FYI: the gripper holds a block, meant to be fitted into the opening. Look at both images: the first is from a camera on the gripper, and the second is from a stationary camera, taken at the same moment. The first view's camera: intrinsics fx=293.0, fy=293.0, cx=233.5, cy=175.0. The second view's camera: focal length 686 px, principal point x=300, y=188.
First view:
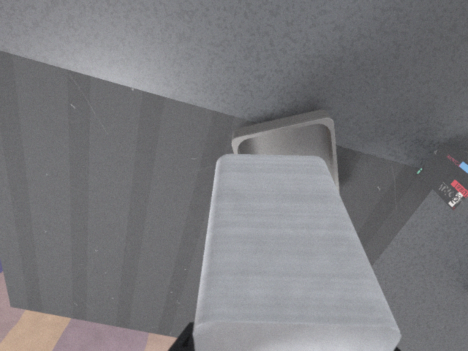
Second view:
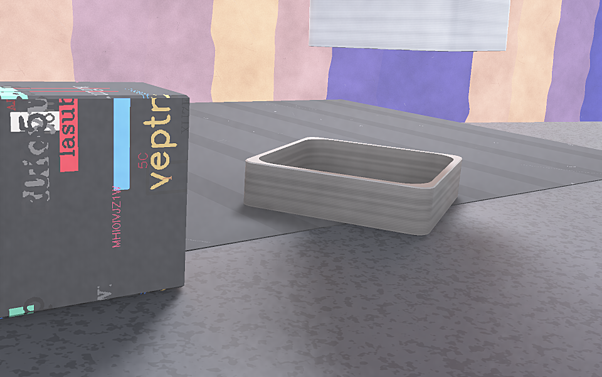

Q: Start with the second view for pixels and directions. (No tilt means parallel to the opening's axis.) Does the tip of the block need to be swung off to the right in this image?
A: No.

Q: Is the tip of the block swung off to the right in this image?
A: Yes.

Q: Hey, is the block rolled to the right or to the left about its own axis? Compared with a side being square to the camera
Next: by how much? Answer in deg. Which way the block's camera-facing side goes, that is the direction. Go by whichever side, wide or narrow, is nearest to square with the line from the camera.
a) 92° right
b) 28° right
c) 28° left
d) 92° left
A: c

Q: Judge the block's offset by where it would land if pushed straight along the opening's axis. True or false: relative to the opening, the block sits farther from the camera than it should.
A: True

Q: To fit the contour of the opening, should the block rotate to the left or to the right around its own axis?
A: Right

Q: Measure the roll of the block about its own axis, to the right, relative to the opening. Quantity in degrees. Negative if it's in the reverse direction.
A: -15

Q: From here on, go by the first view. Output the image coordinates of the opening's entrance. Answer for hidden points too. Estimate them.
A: x=288, y=171

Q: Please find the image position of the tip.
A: x=267, y=198

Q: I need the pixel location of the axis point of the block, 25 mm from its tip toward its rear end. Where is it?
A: x=271, y=229

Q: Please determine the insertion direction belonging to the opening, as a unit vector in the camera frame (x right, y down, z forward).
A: [0.03, -0.53, 0.85]

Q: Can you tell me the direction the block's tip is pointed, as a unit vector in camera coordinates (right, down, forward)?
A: [0.02, -0.57, 0.82]

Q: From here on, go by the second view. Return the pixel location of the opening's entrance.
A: x=360, y=158

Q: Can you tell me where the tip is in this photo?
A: x=408, y=48

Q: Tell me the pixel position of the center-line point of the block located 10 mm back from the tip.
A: x=410, y=21

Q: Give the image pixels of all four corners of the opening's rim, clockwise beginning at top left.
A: x=249, y=160, x=312, y=137, x=457, y=156, x=425, y=186

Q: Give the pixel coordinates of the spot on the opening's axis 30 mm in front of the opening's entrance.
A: x=367, y=78

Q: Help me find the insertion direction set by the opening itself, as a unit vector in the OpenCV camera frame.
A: [-0.07, 0.97, 0.24]

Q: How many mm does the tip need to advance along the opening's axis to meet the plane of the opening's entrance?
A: 41.5 mm

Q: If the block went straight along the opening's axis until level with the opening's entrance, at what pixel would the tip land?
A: x=397, y=155

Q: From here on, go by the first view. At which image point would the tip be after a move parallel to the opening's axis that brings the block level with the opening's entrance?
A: x=263, y=163

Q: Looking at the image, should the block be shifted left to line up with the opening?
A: No

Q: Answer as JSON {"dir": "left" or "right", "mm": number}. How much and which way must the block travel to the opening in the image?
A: {"dir": "right", "mm": 15.8}
